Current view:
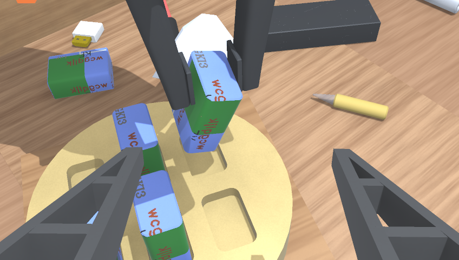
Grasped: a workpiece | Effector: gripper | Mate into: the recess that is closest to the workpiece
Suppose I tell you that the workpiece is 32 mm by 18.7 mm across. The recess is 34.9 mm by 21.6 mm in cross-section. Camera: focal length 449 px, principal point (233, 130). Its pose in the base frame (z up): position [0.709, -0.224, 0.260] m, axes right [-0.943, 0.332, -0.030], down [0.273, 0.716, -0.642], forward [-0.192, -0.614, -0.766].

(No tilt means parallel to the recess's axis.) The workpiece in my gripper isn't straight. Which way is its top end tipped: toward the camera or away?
Toward the camera.
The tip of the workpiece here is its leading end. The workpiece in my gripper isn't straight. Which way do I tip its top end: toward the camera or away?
Away from the camera.
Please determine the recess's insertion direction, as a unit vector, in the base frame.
[0.00, 0.00, -1.00]
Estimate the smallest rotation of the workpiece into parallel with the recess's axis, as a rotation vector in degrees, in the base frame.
[9, 18, 0]
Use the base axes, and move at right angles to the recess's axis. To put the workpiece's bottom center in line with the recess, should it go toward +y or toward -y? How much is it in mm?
0 mm
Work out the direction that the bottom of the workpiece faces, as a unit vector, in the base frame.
[0.31, -0.15, -0.94]
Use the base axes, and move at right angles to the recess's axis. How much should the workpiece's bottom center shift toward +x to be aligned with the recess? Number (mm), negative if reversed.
-3
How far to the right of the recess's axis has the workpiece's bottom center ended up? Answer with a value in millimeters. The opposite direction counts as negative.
-3
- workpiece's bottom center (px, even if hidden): (193, 128)
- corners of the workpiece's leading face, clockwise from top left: (171, 107), (200, 106), (215, 150), (185, 153)
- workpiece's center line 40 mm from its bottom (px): (214, 80)
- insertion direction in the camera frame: [0.03, 0.64, 0.77]
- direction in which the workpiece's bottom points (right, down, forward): [-0.32, 0.58, 0.75]
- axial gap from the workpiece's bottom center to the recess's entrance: 23 mm
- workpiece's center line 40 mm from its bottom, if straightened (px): (185, 75)
